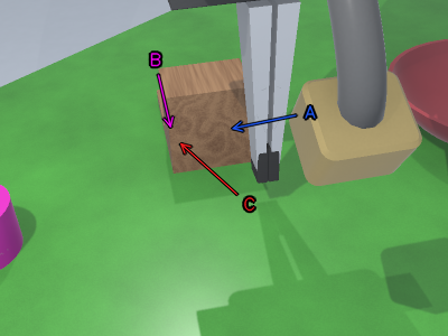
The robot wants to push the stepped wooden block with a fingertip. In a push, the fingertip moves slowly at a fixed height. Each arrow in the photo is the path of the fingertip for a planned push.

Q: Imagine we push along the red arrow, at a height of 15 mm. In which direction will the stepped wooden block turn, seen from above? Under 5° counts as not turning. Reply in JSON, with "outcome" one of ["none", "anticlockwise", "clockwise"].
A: {"outcome": "clockwise"}
